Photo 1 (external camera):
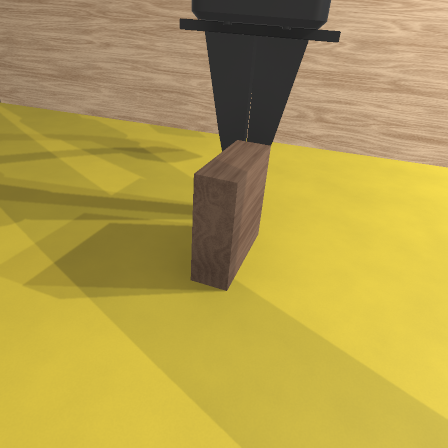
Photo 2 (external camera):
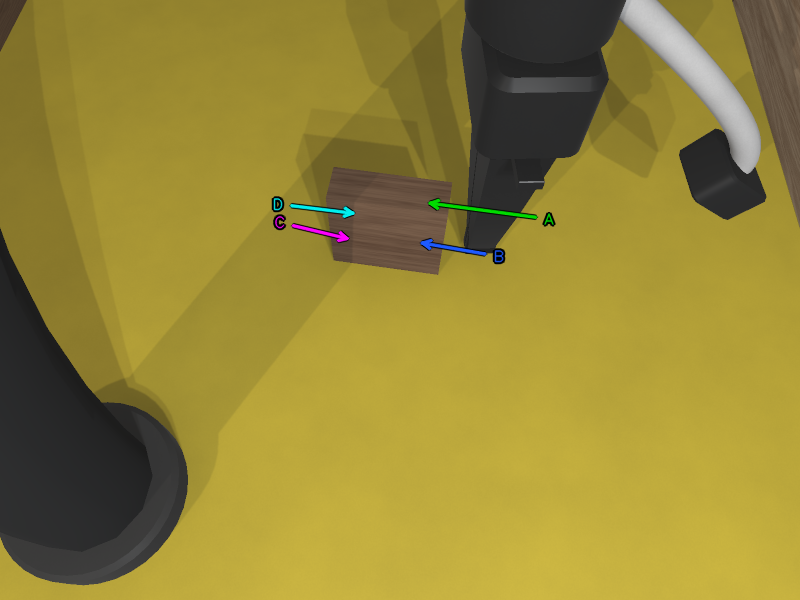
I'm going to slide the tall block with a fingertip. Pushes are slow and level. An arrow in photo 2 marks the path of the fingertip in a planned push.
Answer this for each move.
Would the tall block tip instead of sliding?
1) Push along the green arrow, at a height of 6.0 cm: No.
